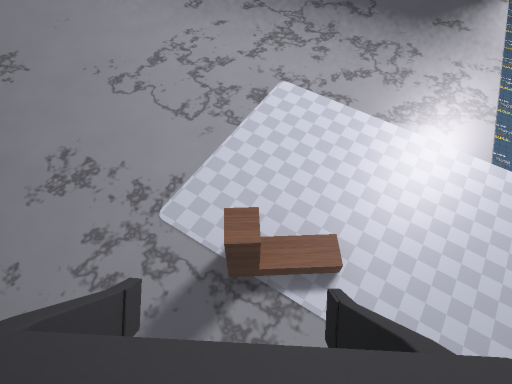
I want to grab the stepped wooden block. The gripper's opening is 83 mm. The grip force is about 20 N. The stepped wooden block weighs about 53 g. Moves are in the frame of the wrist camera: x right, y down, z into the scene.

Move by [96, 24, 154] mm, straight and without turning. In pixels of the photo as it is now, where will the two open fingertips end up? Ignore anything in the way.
[304, 273] and [395, 277]

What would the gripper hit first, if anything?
The stepped wooden block
